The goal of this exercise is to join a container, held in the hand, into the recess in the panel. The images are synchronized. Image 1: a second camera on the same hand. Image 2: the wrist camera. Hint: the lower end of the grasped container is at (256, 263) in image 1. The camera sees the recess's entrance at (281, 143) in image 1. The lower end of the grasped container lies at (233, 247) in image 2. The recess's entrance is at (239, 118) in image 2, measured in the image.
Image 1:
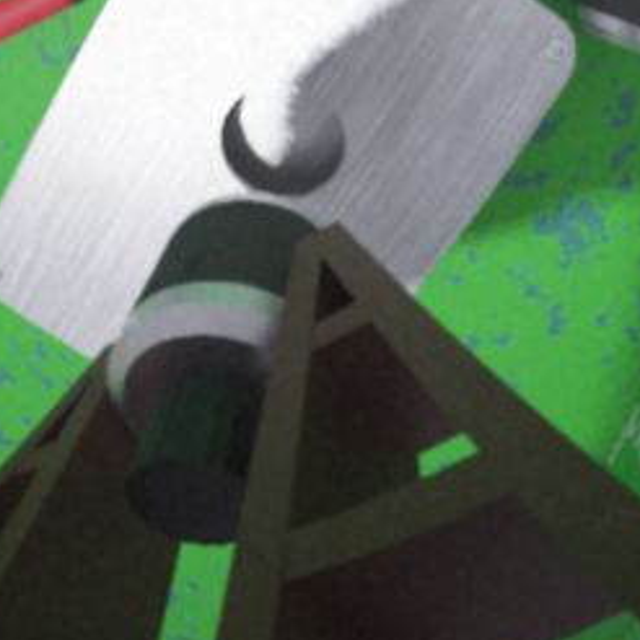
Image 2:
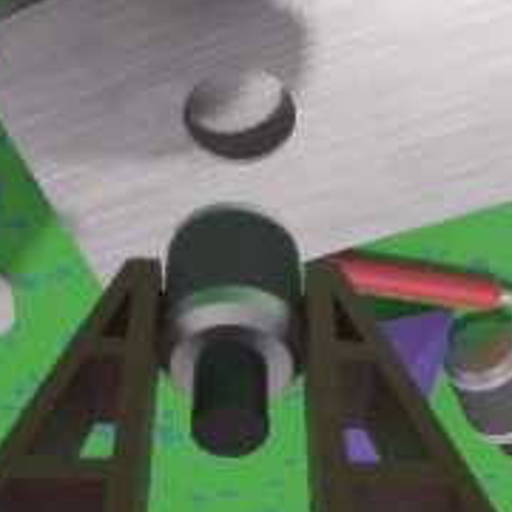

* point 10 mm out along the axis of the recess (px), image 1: (276, 164)
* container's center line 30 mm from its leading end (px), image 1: (215, 425)
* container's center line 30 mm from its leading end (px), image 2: (230, 379)
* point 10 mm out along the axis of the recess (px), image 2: (238, 144)
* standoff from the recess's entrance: 42.8 mm
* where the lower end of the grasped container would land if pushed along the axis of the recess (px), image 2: (236, 114)
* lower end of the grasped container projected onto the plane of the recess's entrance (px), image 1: (287, 145)
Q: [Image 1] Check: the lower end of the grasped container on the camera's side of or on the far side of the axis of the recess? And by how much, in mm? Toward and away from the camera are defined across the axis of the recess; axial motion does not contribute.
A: far side, 0.1 mm
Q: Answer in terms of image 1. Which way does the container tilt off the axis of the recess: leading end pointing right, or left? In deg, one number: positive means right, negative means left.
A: 0
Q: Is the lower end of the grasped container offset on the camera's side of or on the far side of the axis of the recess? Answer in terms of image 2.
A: camera's side
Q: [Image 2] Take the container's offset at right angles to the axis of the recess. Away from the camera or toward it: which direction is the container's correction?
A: Away from the camera.
